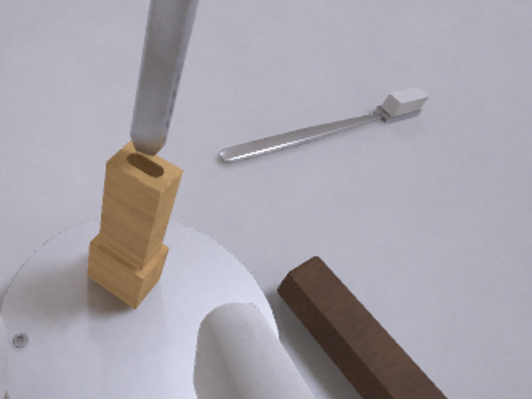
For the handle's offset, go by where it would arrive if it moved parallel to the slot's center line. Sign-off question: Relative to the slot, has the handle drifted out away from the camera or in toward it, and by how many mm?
Out away from the camera, 3.1 mm

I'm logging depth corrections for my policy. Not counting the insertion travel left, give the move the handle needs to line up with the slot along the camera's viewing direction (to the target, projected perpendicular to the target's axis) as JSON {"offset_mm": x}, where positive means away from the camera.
{"offset_mm": -3.1}

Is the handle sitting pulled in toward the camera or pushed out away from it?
Pushed out away from the camera, 3.1 mm.

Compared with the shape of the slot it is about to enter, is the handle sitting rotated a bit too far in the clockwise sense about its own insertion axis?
No

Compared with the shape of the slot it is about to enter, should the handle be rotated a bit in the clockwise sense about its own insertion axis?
Yes

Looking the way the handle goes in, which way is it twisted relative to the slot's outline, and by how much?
Counterclockwise, 16°

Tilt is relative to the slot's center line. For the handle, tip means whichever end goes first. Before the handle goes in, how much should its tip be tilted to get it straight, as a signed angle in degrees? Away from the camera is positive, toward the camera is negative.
+2°

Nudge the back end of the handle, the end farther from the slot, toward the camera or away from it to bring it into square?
Toward the camera

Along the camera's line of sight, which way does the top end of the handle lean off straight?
Away from the camera

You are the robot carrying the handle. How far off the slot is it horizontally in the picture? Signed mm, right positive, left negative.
-0.6 mm
